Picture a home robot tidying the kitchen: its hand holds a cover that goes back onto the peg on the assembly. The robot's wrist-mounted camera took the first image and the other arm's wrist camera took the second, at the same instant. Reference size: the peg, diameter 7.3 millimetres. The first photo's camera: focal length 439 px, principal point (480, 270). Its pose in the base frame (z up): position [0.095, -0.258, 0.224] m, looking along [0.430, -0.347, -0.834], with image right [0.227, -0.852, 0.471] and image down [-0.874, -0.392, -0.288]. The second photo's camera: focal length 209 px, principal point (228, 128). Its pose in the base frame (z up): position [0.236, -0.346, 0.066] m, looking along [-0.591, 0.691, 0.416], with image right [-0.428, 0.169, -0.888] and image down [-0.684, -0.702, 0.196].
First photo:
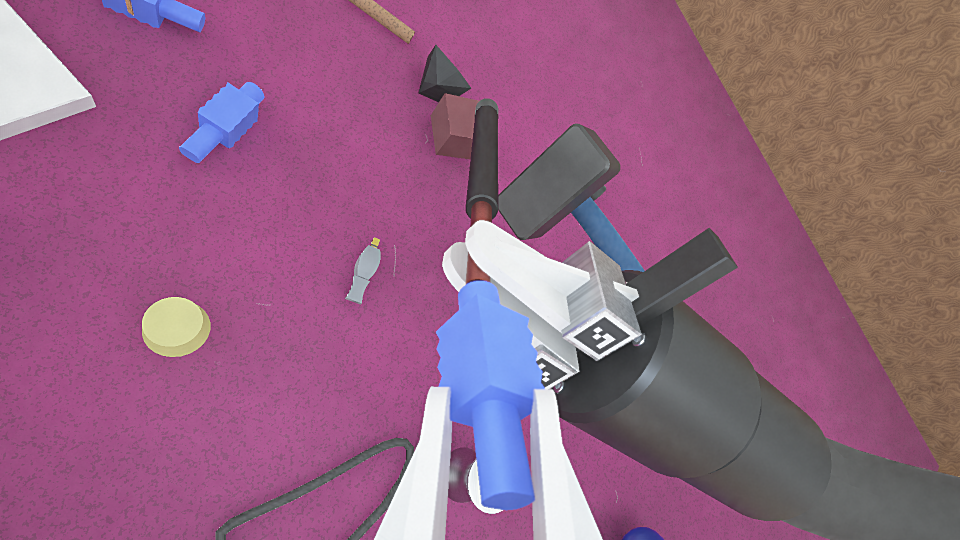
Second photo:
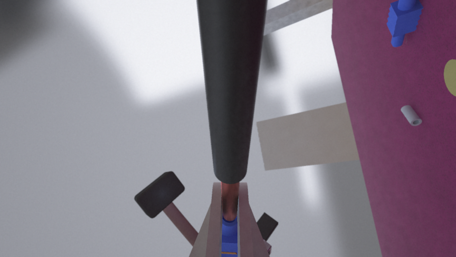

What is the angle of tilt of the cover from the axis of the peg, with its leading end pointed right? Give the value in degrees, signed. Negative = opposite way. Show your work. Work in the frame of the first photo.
Leading end at (477, 294)
50 mm back along its center line: (504, 476)
If it were straight, that would be at (469, 470)
The difference has a component of 36.5 px right
At about 5.06 px/mm, that's 36.5 / 5.06 = 7.2 mm
Its back end leans asin(7.2 / 50) = 8° that way, so its leading end points left
=> -8
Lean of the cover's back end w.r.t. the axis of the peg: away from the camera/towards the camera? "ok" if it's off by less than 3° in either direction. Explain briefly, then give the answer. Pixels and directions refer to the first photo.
If it were straight, the cover would be seen about 43° from end-on
It's seen about 47° from end-on
Its back end leans 47 - 43 = 4° away from the camera, so its leading end points towards the camera
=> away
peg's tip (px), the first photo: (477, 288)
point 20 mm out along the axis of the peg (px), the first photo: (474, 342)
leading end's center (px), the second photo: (229, 215)
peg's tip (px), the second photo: (229, 213)
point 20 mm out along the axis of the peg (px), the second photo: (229, 226)
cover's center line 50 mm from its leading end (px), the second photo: (226, 254)
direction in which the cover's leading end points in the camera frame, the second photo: [0.04, -0.78, -0.63]
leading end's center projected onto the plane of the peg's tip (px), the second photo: (229, 213)
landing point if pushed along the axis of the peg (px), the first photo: (478, 288)
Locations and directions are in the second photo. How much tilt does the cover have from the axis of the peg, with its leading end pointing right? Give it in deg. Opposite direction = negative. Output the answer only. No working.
2
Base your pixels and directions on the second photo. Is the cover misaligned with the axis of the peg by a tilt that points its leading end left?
no
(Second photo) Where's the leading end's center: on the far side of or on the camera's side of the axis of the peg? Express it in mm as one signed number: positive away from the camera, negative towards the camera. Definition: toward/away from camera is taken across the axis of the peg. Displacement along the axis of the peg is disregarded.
0.0
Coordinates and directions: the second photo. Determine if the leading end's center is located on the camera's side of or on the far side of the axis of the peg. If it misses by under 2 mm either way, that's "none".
none
